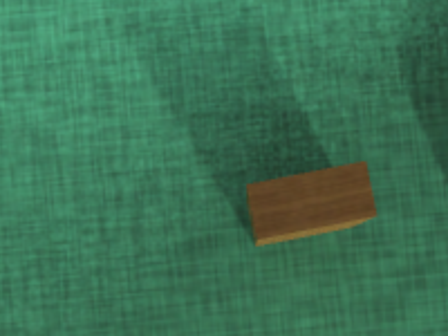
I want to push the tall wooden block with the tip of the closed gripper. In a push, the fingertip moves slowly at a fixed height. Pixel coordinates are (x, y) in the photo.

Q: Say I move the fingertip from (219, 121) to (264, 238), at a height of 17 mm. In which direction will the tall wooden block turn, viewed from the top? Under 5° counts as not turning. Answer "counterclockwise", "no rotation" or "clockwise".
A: counterclockwise
